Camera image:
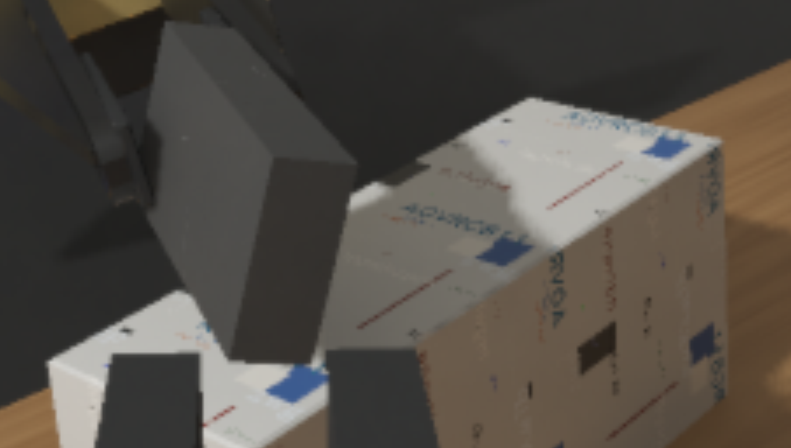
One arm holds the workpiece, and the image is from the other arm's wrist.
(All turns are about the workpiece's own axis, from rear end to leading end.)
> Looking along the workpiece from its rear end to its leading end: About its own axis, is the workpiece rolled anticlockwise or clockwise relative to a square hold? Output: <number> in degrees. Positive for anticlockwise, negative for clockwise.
28

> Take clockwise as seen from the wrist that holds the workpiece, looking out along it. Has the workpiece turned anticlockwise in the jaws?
Yes

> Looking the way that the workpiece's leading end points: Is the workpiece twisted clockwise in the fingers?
No

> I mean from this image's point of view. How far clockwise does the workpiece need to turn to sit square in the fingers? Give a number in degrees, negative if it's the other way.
-28
